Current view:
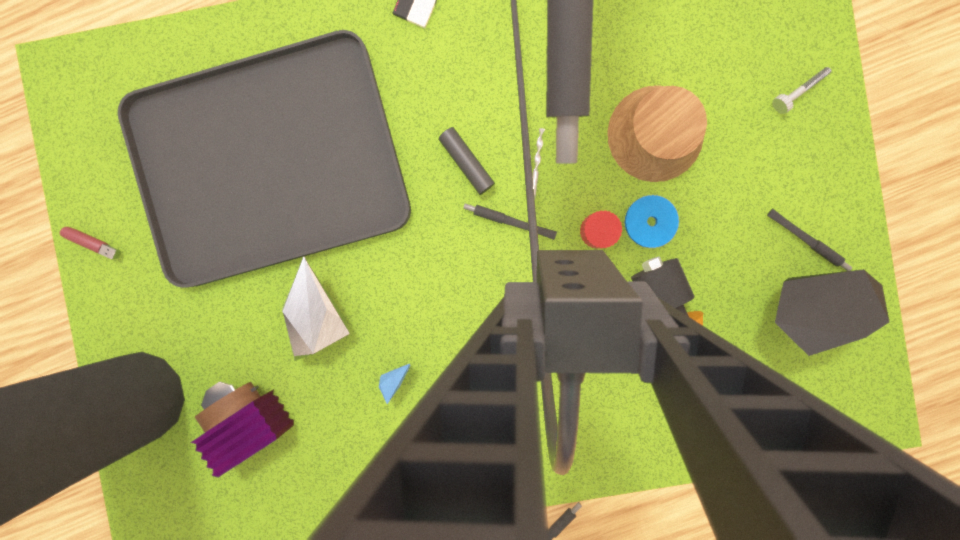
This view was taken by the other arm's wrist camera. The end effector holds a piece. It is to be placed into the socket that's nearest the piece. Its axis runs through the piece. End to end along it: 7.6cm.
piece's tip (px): (566,163)
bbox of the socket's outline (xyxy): [561, 282, 584, 289]
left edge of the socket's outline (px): (561,285)
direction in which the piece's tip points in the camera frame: [0.02, 0.96, 0.27]
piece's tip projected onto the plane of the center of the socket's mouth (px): (563,284)
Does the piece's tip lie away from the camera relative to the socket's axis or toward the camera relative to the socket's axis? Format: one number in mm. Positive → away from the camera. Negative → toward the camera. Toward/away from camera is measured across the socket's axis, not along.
0.9
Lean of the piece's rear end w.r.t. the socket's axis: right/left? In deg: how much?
0°
